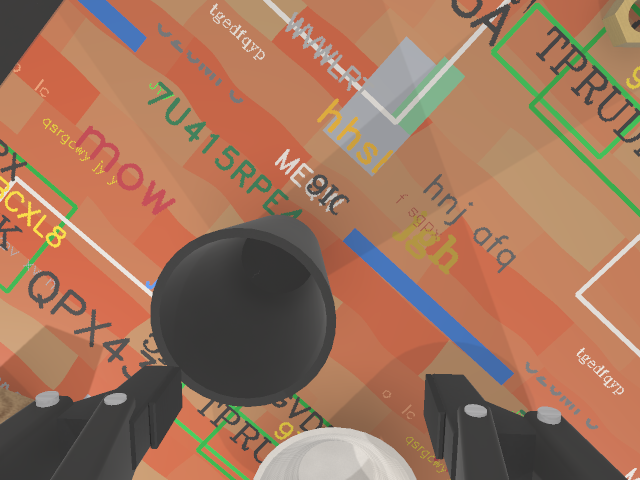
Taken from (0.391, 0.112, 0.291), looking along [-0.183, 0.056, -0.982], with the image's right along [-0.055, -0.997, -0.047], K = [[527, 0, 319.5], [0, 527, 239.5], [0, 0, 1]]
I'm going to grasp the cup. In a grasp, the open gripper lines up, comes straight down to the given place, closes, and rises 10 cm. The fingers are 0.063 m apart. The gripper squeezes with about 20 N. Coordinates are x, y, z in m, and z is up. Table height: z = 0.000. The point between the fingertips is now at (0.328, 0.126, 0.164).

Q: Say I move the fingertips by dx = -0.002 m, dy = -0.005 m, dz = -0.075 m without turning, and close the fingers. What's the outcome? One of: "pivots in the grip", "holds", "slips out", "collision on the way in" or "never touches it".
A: holds
